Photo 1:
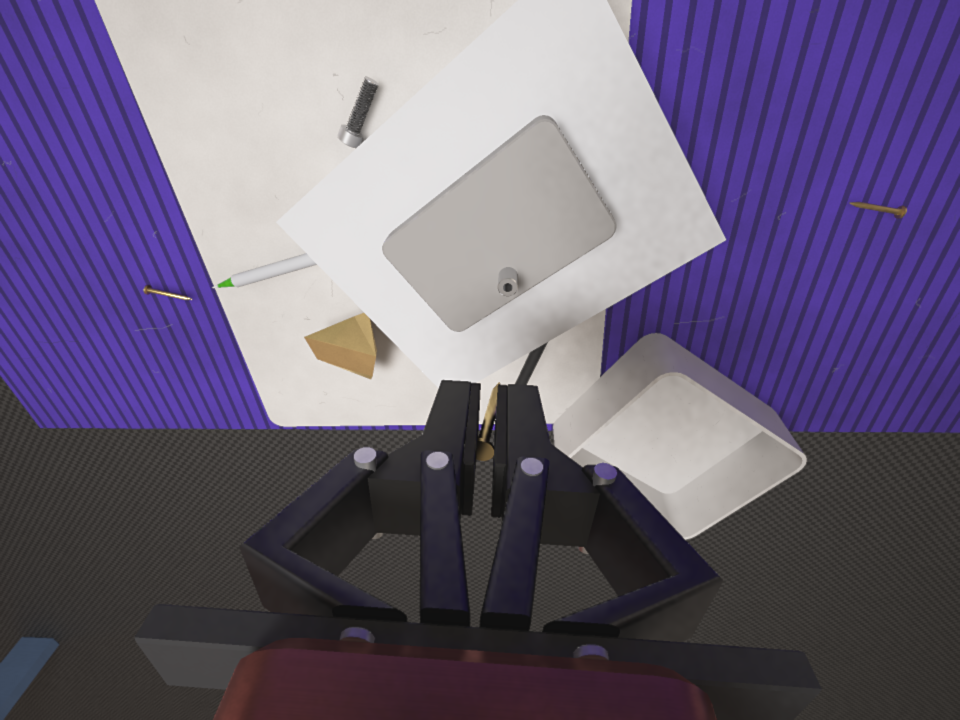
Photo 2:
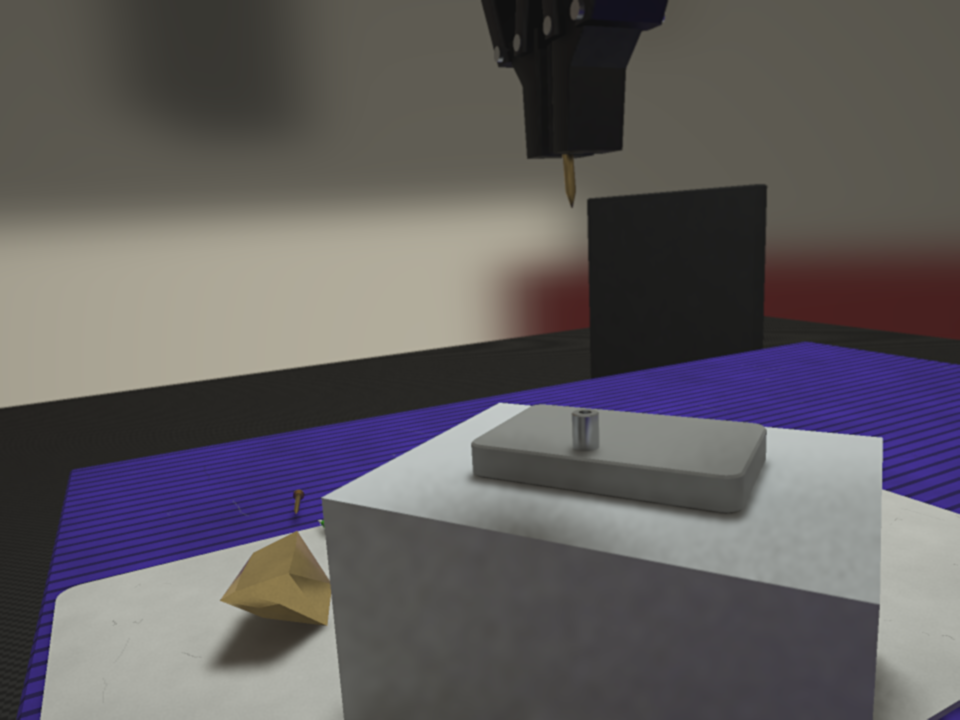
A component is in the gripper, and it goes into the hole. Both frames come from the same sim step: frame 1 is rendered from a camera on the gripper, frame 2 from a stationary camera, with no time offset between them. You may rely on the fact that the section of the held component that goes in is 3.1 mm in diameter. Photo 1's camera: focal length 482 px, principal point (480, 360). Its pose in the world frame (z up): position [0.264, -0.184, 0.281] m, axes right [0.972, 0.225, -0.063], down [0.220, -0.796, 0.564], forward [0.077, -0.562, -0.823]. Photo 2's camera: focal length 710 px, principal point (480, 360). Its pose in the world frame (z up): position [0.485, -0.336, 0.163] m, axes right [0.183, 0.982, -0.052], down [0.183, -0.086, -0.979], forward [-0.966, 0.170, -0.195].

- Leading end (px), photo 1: (499, 382)
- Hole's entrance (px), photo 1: (507, 287)
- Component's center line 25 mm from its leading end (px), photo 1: (484, 438)
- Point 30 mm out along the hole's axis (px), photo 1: (506, 324)
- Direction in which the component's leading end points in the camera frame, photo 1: [0.19, -0.54, 0.82]
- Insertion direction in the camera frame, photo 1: [0.06, -0.56, 0.82]
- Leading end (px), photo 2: (572, 207)
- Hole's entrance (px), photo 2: (585, 412)
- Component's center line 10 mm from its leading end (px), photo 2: (569, 173)
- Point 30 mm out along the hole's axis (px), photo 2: (582, 315)
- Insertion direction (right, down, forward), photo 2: [0.05, 0.98, 0.19]
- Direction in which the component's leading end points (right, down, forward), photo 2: [0.09, 0.99, 0.07]
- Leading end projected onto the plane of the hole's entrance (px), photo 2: (577, 411)
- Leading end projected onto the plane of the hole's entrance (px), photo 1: (503, 291)
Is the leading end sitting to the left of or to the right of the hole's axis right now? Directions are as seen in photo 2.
Left
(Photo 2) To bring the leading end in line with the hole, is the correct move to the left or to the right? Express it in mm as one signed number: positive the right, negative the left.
2
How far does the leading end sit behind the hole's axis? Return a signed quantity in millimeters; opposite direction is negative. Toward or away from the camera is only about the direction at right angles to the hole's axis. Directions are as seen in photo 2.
0
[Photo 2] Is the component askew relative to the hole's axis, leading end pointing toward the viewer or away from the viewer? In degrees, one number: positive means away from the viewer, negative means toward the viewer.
-7
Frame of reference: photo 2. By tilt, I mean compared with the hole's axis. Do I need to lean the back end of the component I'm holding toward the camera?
Yes.
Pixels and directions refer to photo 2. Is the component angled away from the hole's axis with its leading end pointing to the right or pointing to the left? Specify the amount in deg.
Right, 3°
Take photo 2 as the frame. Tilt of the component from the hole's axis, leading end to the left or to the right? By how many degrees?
Right, 3°
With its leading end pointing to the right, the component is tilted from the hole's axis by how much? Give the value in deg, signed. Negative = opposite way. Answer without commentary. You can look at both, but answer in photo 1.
7
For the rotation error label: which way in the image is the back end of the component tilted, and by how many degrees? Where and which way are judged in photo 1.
Left, 7°
